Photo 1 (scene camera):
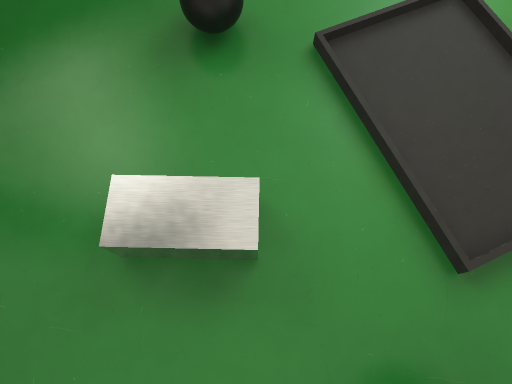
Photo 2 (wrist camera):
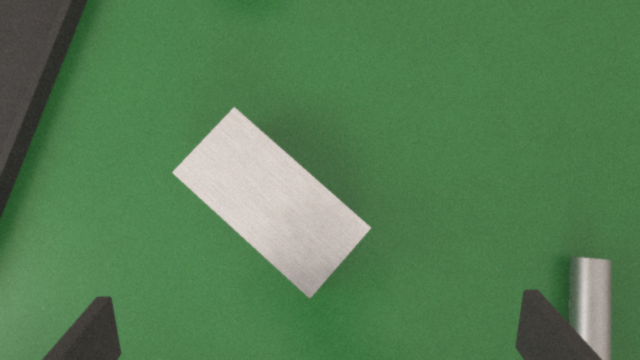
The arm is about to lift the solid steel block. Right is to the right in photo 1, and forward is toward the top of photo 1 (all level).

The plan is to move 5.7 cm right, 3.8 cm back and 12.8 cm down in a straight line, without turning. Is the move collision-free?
No.
